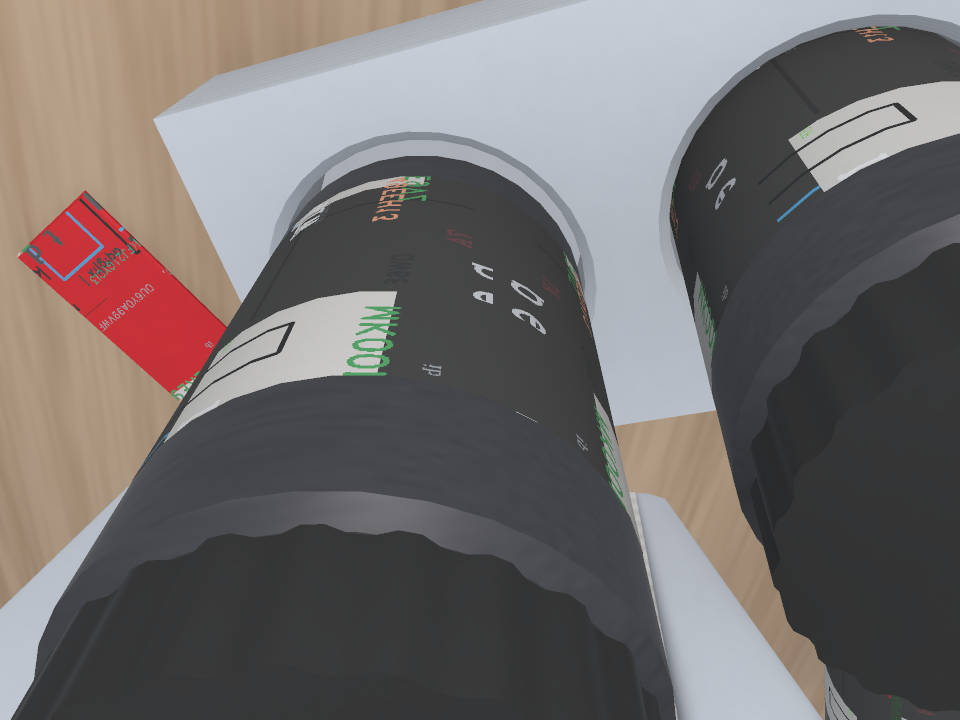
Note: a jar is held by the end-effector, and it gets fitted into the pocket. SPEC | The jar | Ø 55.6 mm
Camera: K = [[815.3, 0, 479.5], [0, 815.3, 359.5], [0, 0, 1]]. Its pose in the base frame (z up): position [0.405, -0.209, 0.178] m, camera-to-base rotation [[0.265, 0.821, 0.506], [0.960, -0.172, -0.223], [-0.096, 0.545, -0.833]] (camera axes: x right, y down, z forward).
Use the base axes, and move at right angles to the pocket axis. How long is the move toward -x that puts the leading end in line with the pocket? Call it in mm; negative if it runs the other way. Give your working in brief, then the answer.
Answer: Move to the right ≈ -0.1 mm, along [0.53, 0.85, 0.00]
Move away from the viewer ≈ -0.4 mm, along [0.85, -0.53, 0.00]
x: -0.1 × 0.53 + -0.4 × 0.85 = -0.4 mm
=> 0.4
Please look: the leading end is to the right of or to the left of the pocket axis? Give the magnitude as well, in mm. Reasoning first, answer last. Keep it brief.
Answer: Leading end at (428, 303), pocket at (430, 294)
Gap along the axis ≈ 2.8 mm
Pushed straight in, it lands at (430, 296)
Its miss has a component of 0.7 px to the right
Scale that way ≈ 5.41 px/mm
Offset = 0.7 / 5.41 = 0.1 mm
=> 0.1 mm right
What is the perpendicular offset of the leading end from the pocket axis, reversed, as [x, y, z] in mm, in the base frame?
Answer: [-0.4, 0.1, 0.0]
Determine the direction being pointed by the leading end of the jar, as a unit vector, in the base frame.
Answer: [0.04, -0.09, -0.99]
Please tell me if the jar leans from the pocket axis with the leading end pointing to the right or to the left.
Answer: Left
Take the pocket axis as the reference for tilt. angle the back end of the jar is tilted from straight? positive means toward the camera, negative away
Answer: +5°
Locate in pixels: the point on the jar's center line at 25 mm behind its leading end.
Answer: (417, 372)
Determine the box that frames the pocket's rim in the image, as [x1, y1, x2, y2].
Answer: [279, 144, 584, 416]
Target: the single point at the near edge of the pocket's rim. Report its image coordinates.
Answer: (473, 152)
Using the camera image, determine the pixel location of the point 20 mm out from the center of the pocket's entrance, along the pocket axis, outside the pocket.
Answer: (412, 352)
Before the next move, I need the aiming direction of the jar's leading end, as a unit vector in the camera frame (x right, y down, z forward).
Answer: [0.01, -0.49, 0.87]
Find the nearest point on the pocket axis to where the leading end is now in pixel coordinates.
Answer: (428, 301)
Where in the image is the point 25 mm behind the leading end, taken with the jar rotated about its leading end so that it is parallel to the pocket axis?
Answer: (404, 380)
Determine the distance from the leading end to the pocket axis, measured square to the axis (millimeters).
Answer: 0.4
